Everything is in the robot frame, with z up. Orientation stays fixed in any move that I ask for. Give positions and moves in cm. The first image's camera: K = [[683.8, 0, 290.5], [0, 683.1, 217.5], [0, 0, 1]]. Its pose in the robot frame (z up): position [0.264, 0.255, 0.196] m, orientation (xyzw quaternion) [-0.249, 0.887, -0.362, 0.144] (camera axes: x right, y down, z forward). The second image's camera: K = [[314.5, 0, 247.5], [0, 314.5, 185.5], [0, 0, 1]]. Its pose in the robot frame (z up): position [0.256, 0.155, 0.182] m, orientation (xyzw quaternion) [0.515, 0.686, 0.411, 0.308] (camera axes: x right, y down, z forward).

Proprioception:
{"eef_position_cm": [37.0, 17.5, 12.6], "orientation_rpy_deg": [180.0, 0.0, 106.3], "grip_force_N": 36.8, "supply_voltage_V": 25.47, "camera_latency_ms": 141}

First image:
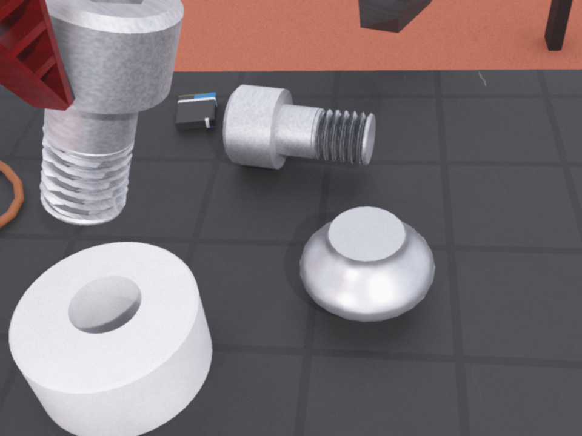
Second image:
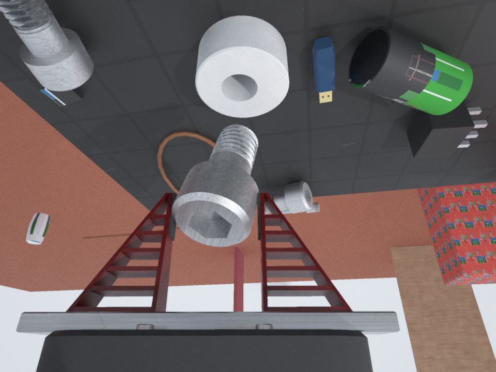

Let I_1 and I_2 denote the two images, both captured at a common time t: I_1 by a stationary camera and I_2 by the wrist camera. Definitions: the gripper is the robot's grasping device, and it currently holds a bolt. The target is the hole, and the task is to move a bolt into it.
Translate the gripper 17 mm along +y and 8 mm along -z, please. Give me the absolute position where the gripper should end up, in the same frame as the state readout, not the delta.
[37.0, 19.2, 11.8]
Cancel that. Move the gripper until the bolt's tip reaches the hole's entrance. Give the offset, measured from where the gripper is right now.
[0.7, 0.2, -4.2]
